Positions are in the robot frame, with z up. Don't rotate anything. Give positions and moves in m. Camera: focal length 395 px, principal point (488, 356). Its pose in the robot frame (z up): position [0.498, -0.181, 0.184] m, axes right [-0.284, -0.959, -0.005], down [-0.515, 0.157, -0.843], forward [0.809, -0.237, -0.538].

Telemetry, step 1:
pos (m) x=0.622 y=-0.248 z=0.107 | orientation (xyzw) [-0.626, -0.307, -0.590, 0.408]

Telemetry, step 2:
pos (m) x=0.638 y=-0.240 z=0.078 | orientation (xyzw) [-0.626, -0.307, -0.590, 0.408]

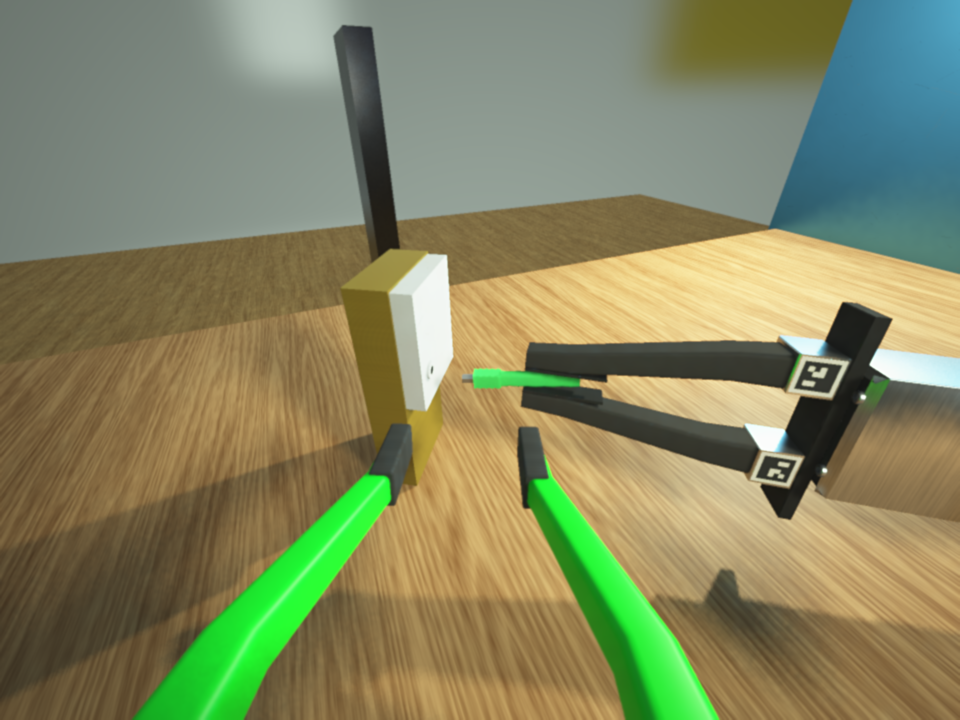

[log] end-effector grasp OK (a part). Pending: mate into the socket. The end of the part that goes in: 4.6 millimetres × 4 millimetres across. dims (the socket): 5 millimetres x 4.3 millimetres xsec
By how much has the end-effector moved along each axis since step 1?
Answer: x=0.016 y=0.008 z=-0.029
